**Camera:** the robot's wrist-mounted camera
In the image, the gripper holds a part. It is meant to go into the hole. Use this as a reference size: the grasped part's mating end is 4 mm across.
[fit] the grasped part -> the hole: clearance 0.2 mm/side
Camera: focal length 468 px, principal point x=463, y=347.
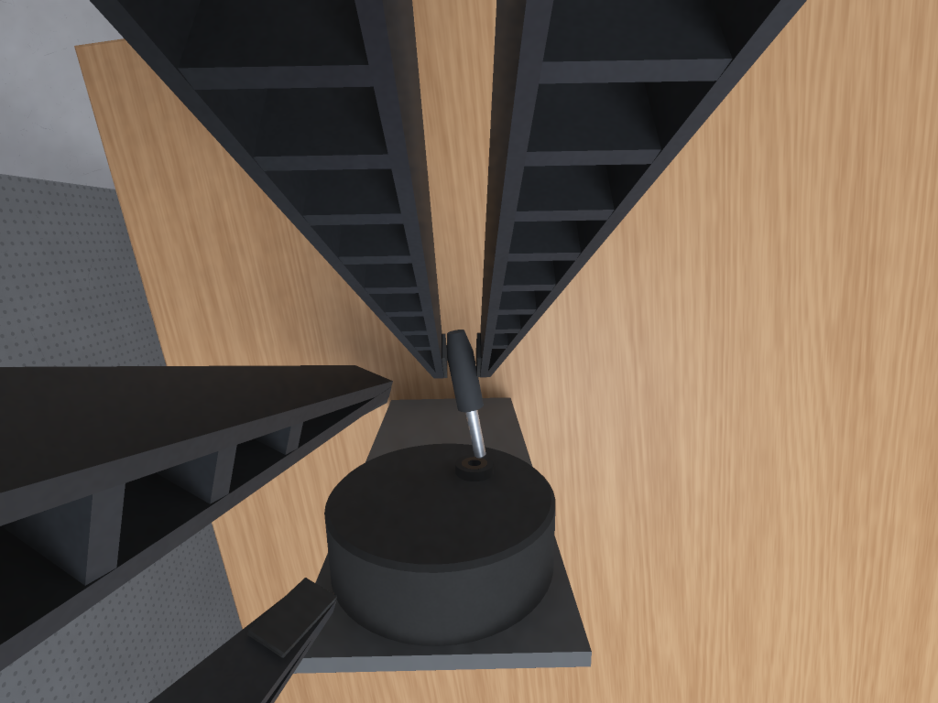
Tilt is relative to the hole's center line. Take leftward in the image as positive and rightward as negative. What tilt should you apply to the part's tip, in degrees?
10°
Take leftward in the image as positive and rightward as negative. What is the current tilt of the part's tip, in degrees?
-10°
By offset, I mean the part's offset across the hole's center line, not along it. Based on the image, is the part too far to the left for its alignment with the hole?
No
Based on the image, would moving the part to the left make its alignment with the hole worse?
No
